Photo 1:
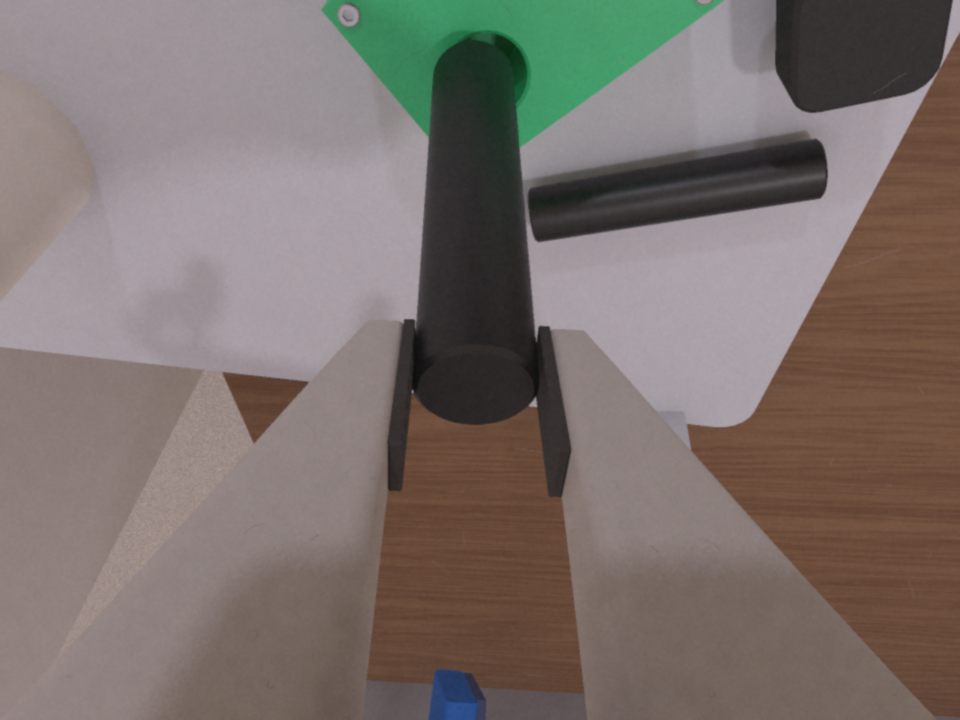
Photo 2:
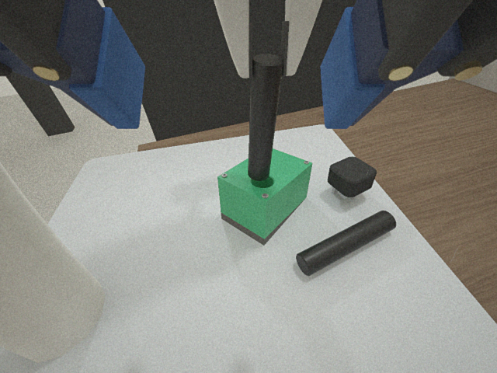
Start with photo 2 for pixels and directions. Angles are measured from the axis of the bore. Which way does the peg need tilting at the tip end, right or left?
Right
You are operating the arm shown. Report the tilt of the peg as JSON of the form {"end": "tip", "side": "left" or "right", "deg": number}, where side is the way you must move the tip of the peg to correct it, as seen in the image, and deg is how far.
{"end": "tip", "side": "right", "deg": 2}
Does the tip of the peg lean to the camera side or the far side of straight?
It leans to the far side, by 9°.
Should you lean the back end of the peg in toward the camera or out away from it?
away
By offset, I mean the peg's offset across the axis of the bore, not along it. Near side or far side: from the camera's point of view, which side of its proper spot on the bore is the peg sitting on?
Far side
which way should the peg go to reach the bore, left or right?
right
